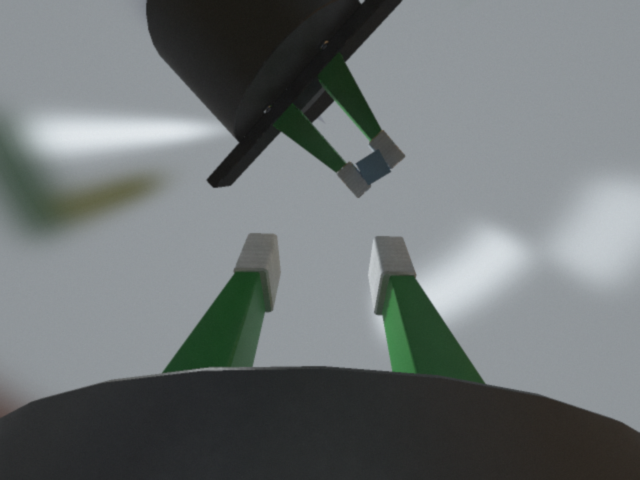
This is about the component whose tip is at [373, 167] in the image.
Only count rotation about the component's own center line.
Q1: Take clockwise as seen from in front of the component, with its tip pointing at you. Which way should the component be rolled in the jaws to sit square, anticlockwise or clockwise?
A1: Anticlockwise
